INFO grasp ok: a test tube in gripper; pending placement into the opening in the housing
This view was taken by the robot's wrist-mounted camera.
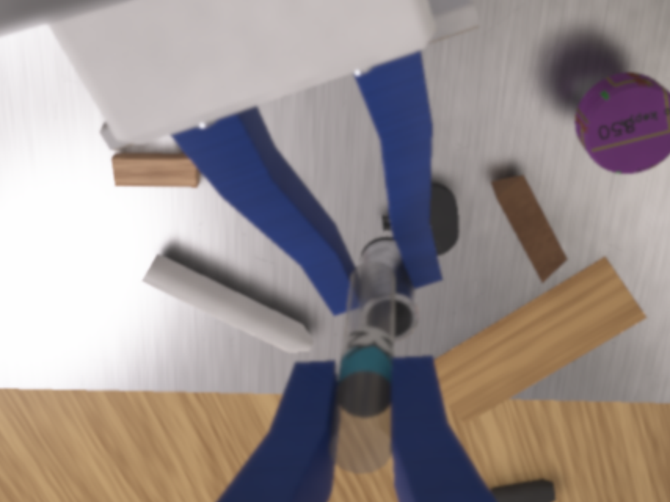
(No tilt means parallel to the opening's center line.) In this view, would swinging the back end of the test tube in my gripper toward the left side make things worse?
Yes
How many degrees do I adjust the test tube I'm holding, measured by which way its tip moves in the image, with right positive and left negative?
-3°
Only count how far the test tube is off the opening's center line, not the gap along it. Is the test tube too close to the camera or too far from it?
Too close
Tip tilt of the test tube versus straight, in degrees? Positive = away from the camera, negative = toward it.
+3°
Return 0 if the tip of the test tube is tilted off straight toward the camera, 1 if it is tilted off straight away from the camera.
1
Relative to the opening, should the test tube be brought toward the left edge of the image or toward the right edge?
It should be brought toward the right edge.
